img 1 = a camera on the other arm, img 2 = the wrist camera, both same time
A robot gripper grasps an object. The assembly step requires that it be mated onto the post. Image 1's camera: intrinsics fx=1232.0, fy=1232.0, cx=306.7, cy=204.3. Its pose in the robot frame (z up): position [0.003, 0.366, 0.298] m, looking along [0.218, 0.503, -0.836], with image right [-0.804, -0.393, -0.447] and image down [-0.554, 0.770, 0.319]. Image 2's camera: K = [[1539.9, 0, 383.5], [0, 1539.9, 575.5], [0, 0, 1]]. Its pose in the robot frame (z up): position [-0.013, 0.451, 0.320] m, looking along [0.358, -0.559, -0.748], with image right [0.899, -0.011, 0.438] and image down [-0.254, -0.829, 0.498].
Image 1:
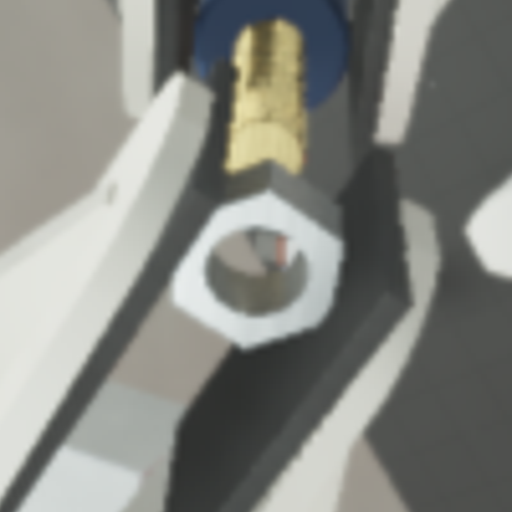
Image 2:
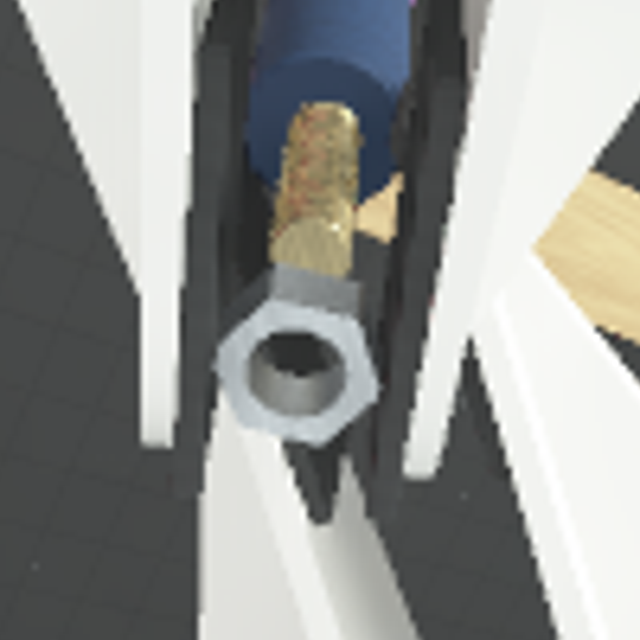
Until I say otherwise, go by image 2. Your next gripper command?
It's lined up and straight, so guide it straight on.
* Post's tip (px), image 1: (264, 157)
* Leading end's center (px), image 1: (259, 231)
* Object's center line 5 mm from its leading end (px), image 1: (256, 271)
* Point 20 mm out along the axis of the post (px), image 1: (253, 308)
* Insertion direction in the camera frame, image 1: [0.00, -0.47, 0.88]
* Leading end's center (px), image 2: (301, 334)
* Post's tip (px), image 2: (310, 255)
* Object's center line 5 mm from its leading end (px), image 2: (296, 373)
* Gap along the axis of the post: 11.0 mm
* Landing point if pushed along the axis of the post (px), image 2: (310, 256)
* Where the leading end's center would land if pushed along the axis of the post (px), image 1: (264, 156)
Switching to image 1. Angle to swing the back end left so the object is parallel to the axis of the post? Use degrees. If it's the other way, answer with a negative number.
0
